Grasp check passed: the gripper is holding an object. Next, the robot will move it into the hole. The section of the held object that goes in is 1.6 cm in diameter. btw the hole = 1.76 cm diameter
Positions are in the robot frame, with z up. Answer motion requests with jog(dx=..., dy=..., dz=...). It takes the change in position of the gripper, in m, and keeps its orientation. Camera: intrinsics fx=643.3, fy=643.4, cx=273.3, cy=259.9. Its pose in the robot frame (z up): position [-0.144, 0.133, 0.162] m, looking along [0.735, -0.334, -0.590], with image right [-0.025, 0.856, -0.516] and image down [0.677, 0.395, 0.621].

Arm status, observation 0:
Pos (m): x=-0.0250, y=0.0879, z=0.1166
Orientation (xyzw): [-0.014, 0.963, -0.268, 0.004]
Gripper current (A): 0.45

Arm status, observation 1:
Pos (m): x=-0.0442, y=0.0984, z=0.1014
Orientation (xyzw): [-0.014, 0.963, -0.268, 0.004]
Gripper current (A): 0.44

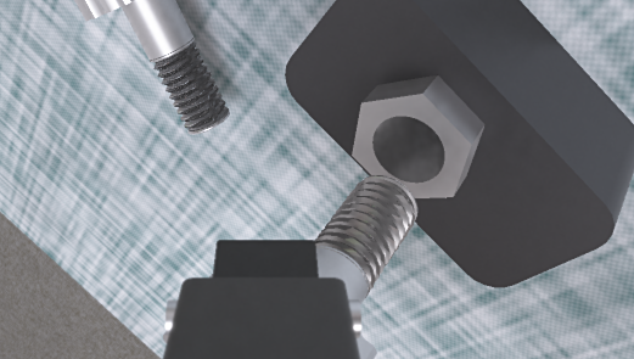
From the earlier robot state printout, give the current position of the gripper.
x=-0.0442, y=0.0984, z=0.1014
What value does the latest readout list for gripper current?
0.44 A
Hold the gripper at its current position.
jog(dx=0.0000, dy=0.0000, dz=0.0000)
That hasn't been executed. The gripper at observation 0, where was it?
x=-0.0250, y=0.0879, z=0.1166
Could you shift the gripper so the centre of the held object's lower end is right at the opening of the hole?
jog(dx=-0.0084, dy=-0.0005, dz=-0.0095)
